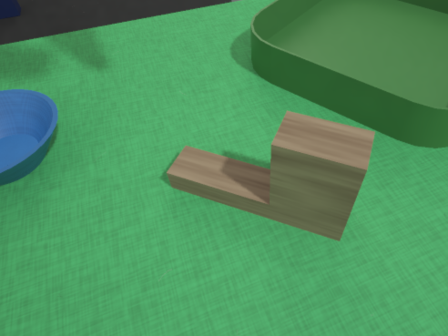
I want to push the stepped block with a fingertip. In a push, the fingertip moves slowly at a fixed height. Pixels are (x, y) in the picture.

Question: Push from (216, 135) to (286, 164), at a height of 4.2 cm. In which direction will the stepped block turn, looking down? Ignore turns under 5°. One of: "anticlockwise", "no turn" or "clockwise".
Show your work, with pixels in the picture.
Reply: In the picture, it goes mostly right.
The center of mass is at (288, 180). Projected to the push's height, it's at (289, 165).
The push's line passes through the center of mass.
Pushing right, through the center of mass, slides it with almost no turn.
Answer: no turn
